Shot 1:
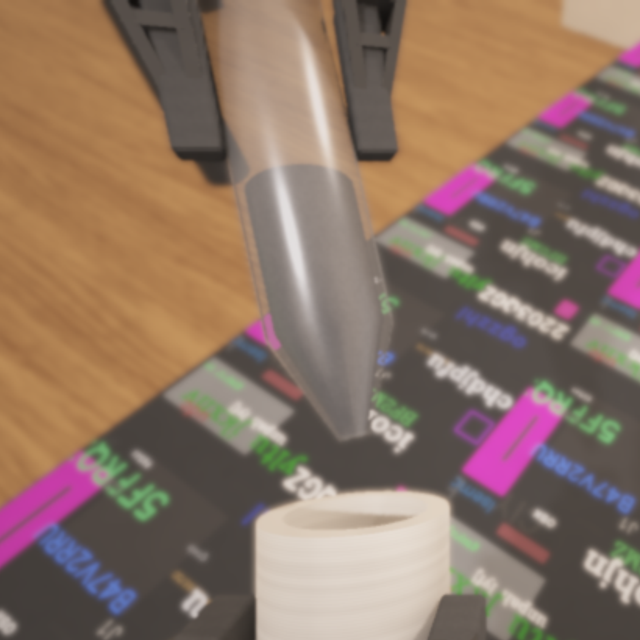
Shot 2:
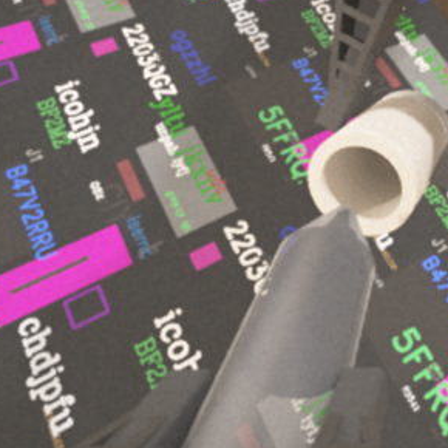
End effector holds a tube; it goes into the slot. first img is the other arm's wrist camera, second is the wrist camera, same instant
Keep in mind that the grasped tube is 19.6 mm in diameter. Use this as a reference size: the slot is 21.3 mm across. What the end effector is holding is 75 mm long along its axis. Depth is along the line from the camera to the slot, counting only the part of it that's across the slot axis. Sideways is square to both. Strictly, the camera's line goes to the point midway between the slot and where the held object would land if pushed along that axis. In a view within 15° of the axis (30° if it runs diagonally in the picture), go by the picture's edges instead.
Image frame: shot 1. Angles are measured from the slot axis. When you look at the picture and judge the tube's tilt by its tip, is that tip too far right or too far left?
The tip is too far right.
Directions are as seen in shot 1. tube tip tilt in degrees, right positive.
11
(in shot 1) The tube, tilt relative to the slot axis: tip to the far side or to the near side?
near side
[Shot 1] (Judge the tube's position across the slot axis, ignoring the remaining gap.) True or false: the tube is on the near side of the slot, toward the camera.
False
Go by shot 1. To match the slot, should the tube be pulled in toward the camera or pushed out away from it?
Pulled in
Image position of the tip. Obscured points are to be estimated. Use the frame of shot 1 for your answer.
(355, 437)
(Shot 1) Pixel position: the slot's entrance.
(358, 510)
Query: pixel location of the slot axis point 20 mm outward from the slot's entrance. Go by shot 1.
(357, 382)
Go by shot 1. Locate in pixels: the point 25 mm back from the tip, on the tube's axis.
(322, 287)
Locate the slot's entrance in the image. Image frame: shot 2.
(361, 185)
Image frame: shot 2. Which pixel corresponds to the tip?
(344, 213)
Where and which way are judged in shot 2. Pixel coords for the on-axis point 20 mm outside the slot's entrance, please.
(326, 223)
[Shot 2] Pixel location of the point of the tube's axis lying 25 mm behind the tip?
(317, 291)
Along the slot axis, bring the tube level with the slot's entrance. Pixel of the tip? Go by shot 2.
(362, 193)
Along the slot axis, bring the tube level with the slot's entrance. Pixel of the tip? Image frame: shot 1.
(355, 507)
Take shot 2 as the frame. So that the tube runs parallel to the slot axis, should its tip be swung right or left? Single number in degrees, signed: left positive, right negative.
-14
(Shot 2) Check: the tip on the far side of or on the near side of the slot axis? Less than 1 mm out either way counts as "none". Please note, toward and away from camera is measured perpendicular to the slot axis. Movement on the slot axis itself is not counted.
far side
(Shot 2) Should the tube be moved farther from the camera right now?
No
